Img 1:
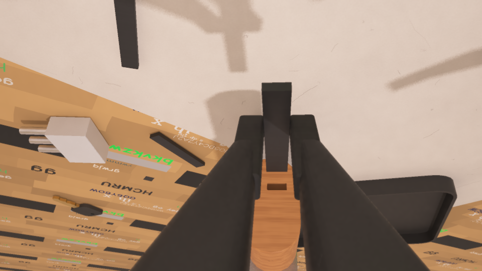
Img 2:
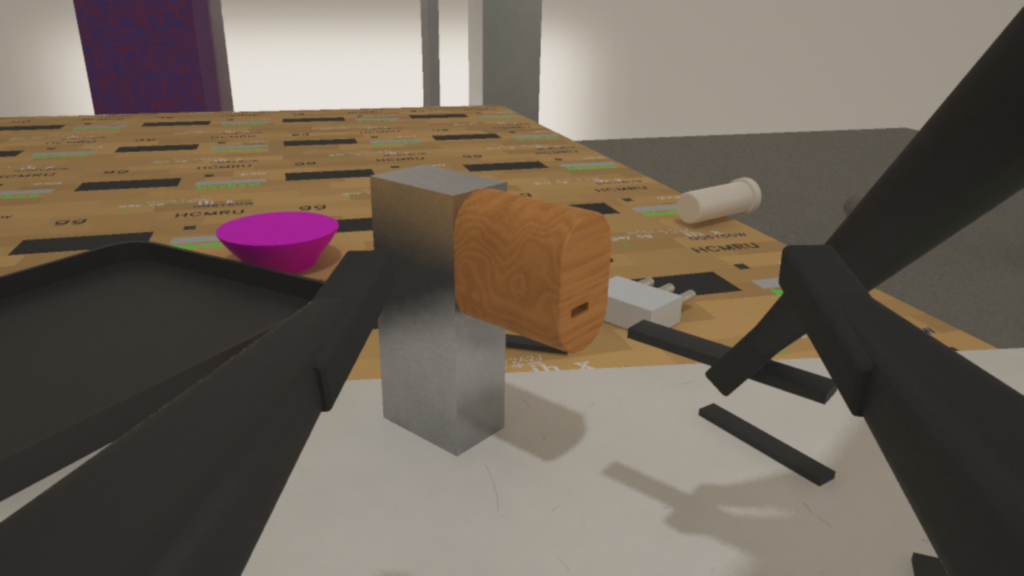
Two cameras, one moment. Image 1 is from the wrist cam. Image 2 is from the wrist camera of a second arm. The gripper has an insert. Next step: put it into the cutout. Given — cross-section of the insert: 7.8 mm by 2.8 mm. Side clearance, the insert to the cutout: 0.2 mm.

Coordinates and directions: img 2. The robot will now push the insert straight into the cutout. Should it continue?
Yes. It's lined up and straight, so push it straight in.

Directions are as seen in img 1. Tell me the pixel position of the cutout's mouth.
(276, 186)

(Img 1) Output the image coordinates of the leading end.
(276, 168)

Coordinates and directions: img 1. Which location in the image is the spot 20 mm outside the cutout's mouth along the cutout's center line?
(276, 165)

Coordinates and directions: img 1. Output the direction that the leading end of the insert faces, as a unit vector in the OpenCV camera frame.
[0.08, 0.50, 0.86]

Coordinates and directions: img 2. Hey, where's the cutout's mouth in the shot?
(579, 310)

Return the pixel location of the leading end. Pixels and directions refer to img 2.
(635, 328)

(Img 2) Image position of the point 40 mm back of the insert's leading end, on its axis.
(787, 378)

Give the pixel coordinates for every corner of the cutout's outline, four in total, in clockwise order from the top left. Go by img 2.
(571, 309), (588, 301), (588, 311), (570, 320)

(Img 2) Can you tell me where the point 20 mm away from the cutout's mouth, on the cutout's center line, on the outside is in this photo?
(643, 331)

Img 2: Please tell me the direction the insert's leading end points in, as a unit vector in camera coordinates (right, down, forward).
[-0.76, -0.25, 0.60]

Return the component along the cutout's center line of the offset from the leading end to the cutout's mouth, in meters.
0.0176 m

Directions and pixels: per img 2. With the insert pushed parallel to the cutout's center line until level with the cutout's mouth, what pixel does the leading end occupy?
(579, 310)

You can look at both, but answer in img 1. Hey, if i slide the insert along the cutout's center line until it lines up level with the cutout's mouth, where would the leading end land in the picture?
(276, 186)
